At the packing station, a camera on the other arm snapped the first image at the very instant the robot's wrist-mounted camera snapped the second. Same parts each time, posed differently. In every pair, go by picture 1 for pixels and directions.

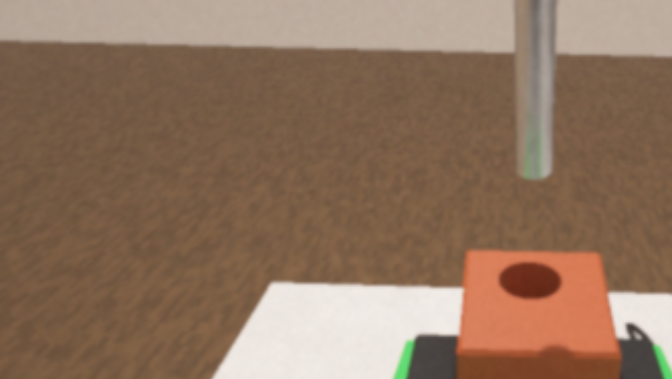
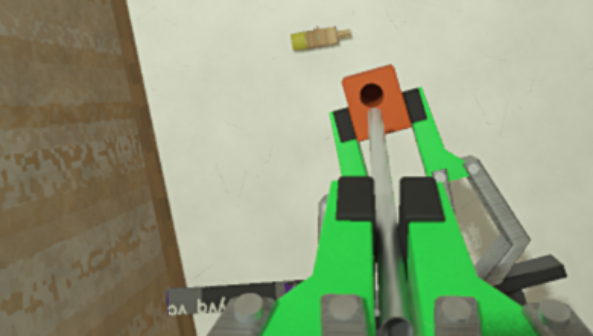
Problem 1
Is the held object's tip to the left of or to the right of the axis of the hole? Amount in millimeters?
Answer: 0 mm
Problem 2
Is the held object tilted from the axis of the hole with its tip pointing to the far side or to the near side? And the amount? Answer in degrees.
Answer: far side, 8°
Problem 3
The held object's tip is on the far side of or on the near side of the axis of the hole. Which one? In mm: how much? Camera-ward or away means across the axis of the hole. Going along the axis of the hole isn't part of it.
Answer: near side, 5 mm
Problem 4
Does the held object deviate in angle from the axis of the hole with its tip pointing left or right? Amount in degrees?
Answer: right, 1°
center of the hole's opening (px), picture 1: (530, 280)
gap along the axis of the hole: 24 mm

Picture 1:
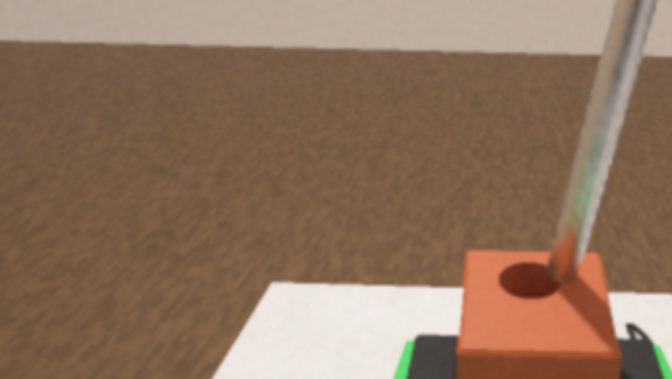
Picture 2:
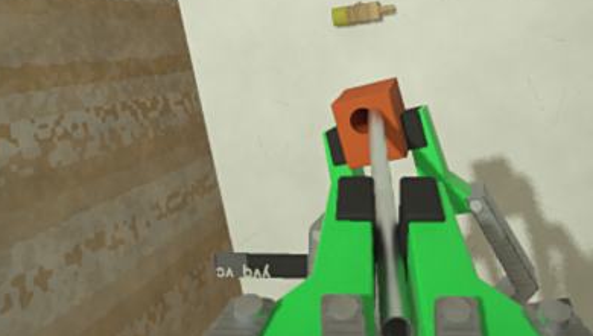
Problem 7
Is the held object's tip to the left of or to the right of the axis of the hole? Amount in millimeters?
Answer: right, 5 mm
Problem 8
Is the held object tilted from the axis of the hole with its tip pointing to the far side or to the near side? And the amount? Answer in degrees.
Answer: far side, 4°
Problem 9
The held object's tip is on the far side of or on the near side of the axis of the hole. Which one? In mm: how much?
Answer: far side, 2 mm
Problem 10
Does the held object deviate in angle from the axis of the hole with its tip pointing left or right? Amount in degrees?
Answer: left, 9°
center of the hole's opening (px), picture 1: (530, 280)
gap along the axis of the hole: 1 mm

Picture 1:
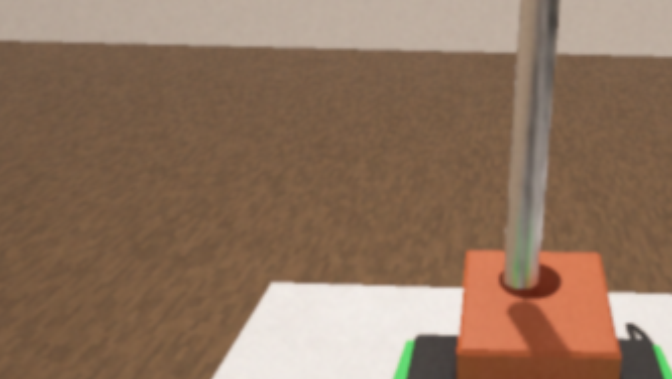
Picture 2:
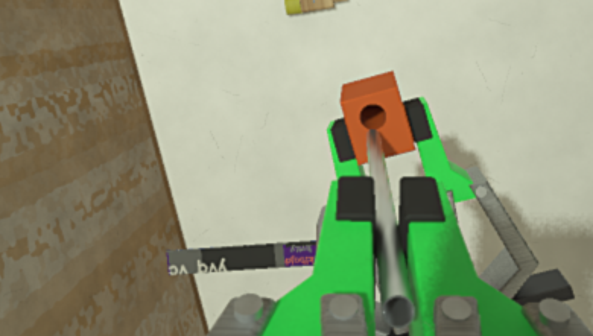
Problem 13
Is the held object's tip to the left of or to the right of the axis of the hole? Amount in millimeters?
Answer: left, 2 mm
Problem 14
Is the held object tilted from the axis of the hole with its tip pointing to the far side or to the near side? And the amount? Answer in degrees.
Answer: near side, 5°
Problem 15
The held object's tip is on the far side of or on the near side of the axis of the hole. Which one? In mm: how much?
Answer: near side, 6 mm
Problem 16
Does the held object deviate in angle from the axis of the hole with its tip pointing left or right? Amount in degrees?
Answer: left, 2°
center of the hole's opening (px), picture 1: (530, 280)
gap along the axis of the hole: 4 mm

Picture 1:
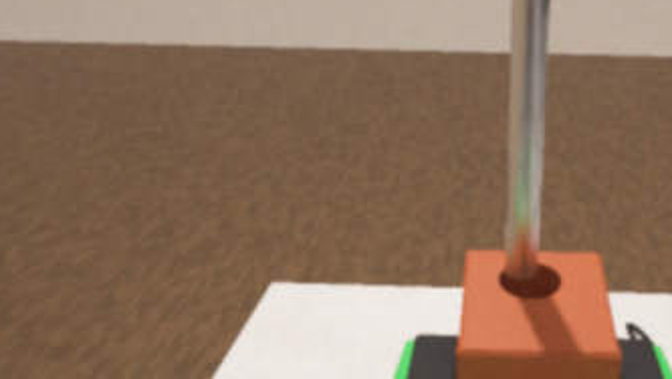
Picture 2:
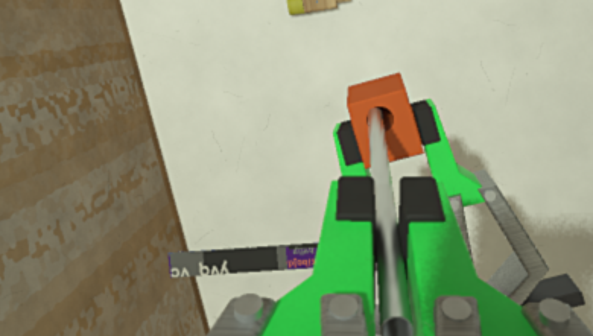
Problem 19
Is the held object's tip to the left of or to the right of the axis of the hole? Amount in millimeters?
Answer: left, 2 mm
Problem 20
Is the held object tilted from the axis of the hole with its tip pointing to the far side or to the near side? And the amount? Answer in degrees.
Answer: 0°
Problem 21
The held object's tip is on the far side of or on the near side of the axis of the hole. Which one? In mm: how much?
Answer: far side, 3 mm
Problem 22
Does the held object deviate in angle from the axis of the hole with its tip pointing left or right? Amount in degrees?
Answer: 0°
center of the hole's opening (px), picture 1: (530, 280)
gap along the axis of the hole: 0 mm

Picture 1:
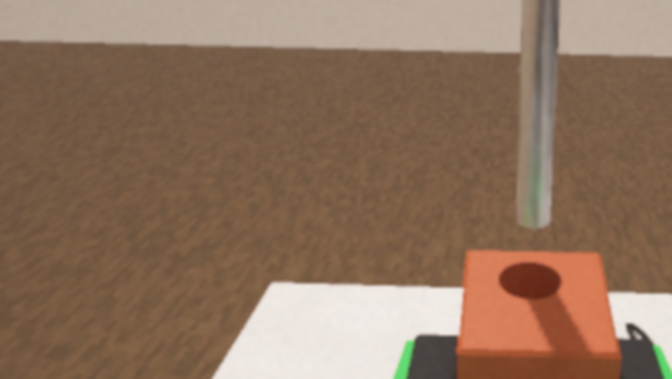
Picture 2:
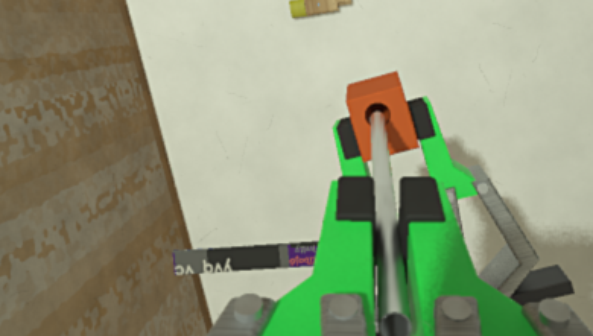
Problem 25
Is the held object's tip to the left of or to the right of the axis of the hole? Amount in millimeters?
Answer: 0 mm
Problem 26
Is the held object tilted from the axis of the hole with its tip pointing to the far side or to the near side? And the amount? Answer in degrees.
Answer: near side, 1°
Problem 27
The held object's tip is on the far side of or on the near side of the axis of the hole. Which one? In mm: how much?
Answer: far side, 2 mm
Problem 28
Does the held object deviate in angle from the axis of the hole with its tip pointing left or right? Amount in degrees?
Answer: 0°
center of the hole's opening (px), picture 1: (530, 280)
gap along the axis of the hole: 11 mm

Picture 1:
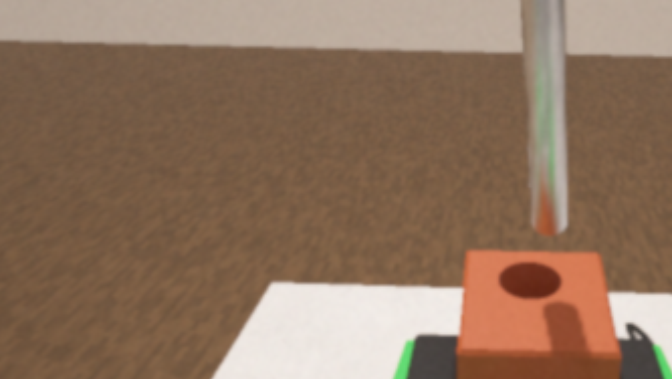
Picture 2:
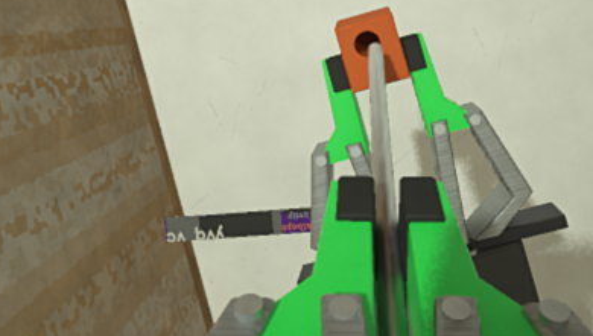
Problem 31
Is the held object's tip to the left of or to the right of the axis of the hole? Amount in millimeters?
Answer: right, 3 mm
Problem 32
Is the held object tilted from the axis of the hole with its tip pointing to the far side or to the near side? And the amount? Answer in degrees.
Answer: far side, 17°
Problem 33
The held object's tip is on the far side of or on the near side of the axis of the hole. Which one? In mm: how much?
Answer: near side, 1 mm
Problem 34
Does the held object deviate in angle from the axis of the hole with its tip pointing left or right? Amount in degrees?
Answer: right, 4°
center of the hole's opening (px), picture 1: (530, 280)
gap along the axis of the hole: 12 mm
